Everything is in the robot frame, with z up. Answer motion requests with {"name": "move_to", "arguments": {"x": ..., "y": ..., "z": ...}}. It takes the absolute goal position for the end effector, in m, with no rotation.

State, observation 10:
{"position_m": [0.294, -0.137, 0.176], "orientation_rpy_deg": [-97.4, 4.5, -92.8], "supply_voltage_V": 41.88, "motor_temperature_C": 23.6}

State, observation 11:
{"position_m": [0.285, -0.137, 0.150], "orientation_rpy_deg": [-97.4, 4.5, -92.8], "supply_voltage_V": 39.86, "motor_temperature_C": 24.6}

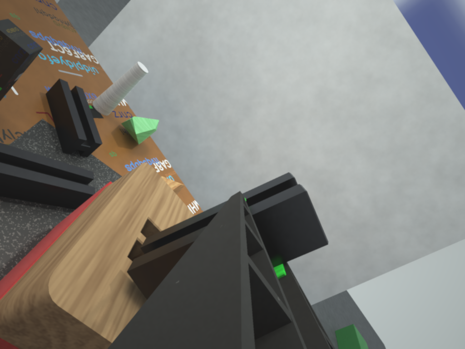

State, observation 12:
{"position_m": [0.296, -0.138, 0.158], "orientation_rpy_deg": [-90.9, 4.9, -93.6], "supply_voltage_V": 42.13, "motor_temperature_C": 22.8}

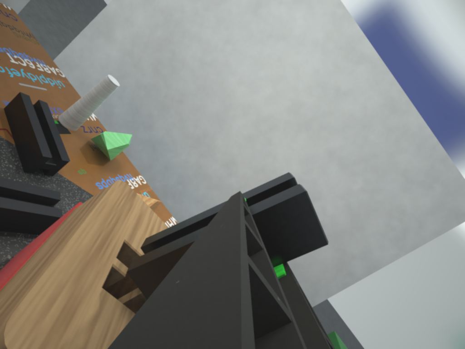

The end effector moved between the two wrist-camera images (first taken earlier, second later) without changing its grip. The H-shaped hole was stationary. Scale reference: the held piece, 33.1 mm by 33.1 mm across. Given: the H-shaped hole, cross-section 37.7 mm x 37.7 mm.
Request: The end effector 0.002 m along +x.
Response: {"name": "move_to", "arguments": {"x": 0.298, "y": -0.138, "z": 0.158}}
